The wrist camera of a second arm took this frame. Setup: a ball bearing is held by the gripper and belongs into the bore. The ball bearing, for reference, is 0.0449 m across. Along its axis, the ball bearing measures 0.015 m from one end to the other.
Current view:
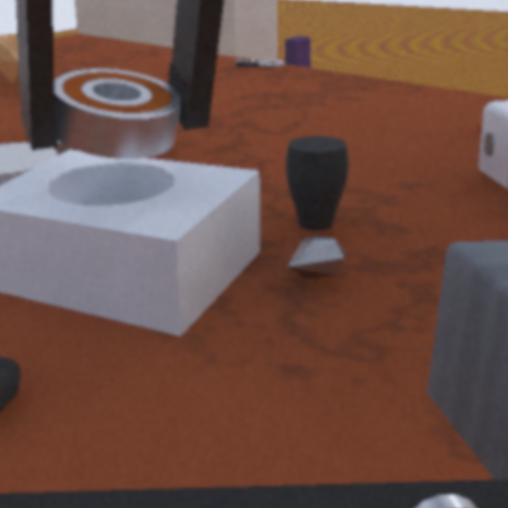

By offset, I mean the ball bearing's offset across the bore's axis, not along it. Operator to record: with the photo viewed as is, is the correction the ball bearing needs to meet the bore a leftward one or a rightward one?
Leftward

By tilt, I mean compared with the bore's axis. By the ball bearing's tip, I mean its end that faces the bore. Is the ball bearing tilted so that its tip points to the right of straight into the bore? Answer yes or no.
no

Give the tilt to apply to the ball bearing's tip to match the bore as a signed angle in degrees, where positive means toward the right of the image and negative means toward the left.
+10.3°

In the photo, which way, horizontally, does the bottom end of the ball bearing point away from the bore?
Left

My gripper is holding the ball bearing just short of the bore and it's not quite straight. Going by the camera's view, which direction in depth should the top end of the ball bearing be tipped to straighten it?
Away from the camera

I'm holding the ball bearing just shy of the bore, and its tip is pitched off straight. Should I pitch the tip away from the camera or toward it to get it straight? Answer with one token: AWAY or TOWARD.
TOWARD

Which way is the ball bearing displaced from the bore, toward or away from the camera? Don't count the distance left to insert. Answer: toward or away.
toward
